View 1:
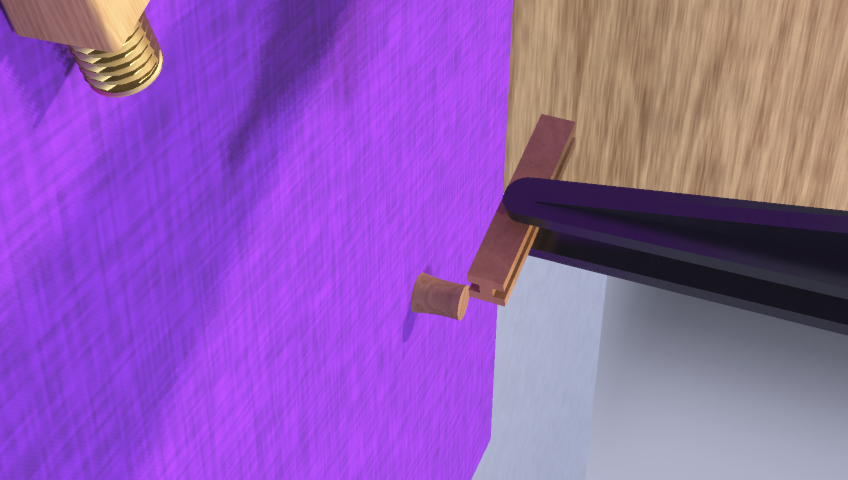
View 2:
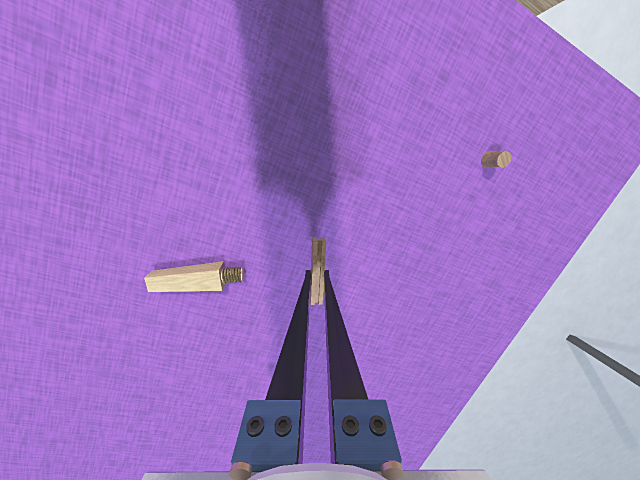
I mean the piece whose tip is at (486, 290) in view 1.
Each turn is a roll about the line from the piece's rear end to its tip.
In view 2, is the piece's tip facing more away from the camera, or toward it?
Away
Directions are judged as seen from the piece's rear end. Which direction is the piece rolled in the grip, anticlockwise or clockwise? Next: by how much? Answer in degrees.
Anticlockwise, 8°
